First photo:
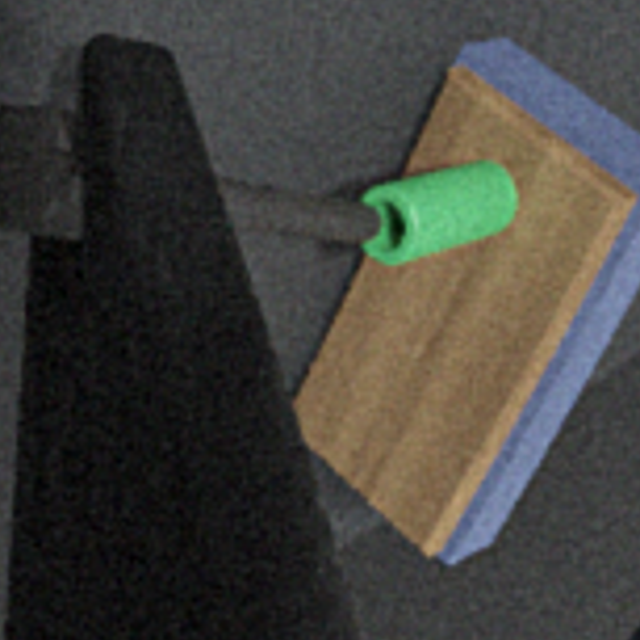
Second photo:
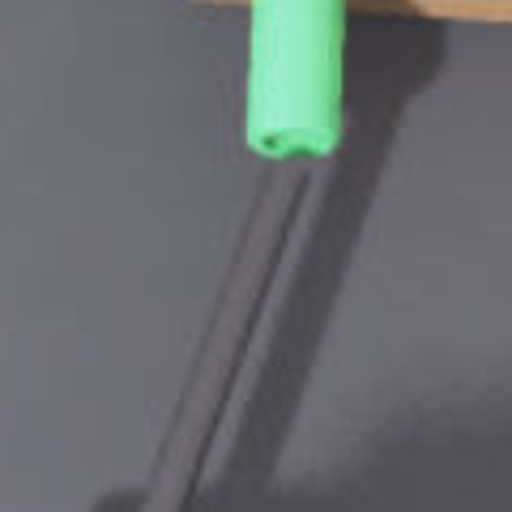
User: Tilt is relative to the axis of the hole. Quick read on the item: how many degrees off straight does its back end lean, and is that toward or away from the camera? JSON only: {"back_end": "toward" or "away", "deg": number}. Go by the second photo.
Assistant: {"back_end": "toward", "deg": 3}
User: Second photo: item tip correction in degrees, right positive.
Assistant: -17
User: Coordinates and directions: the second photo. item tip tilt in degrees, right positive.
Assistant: 17
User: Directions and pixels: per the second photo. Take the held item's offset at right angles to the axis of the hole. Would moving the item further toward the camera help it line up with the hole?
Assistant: Yes
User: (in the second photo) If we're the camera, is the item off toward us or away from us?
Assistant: away from us
